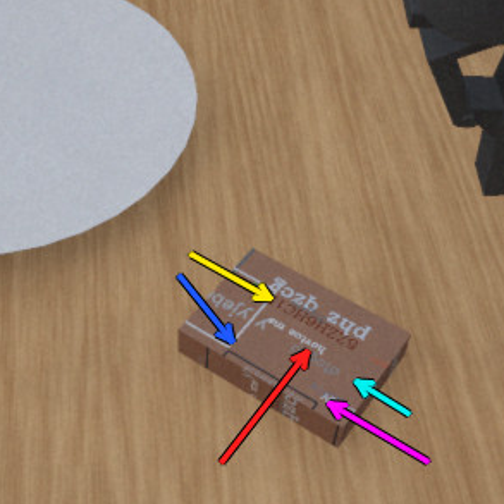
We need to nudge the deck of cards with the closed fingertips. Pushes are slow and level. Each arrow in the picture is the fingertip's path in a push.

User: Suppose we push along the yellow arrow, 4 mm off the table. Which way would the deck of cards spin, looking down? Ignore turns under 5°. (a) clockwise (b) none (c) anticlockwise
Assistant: a
